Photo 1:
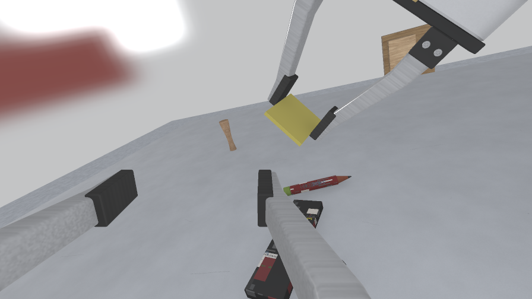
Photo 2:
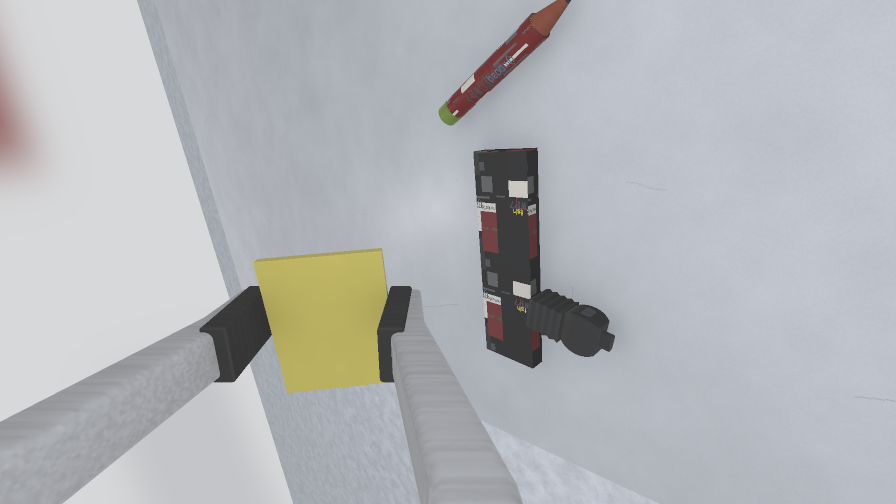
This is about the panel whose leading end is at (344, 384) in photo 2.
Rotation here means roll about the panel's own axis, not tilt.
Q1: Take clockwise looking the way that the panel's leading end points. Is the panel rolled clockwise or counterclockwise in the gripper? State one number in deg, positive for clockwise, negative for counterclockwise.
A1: -4
